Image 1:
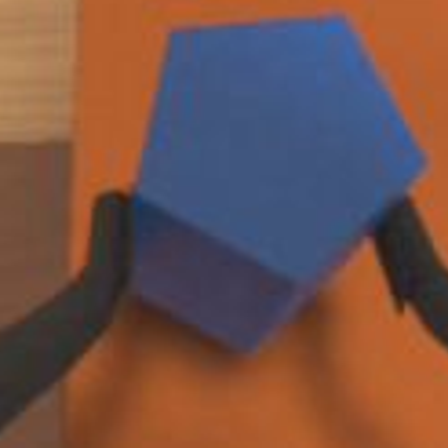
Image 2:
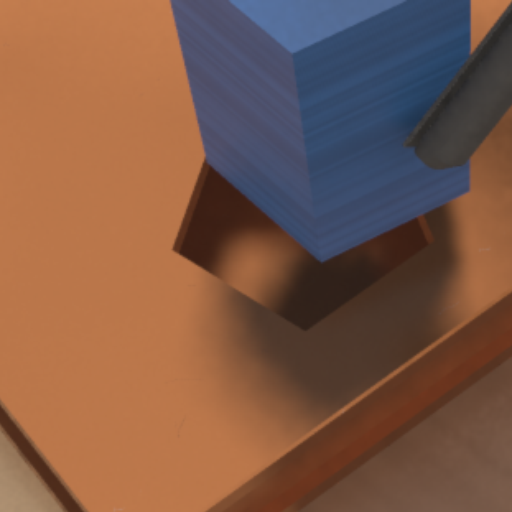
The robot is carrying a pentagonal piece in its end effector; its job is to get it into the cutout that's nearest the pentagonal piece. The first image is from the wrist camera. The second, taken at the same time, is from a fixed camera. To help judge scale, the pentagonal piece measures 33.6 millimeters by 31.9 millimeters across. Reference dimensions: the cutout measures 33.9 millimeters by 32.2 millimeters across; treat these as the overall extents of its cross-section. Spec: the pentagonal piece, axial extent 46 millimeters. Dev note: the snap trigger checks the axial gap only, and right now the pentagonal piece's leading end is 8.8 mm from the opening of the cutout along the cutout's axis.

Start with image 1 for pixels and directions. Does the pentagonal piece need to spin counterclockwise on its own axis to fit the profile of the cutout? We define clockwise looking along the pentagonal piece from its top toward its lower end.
Yes
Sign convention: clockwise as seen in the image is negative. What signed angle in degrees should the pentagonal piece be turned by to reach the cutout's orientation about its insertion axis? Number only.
11
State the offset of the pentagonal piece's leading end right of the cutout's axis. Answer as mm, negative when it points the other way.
2.5
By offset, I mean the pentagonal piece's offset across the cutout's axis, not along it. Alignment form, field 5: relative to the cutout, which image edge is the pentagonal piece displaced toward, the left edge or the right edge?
Right edge
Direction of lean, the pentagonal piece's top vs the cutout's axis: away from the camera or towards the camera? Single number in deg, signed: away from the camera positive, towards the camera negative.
2
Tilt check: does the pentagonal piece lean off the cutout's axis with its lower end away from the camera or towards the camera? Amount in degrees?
Towards, 2°
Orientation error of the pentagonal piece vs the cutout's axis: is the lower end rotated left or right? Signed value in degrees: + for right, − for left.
-1
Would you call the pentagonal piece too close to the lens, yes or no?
Yes
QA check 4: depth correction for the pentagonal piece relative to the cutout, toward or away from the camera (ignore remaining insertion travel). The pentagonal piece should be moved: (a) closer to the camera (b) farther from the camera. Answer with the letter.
b
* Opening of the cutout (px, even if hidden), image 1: (224, 215)
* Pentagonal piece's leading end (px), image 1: (232, 245)
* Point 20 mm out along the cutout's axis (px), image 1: (234, 178)
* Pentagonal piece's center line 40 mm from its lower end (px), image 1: (267, 151)
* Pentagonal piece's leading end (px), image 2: (344, 139)
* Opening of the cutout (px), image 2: (301, 207)
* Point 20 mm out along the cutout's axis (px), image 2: (297, 126)
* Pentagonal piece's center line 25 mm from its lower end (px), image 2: (332, 25)
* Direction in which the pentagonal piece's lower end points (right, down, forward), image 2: [0.07, 0.36, 0.93]
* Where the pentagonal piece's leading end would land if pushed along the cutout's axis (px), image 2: (344, 174)
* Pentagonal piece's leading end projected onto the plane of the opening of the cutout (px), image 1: (228, 258)
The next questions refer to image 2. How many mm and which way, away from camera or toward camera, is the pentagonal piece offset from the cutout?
4.7 mm away from the camera.
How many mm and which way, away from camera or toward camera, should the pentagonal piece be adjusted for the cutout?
4.7 mm toward the camera.
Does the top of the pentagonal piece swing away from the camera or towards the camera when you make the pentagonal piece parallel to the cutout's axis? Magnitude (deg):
0°
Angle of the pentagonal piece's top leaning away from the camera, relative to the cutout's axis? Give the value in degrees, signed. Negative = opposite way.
0
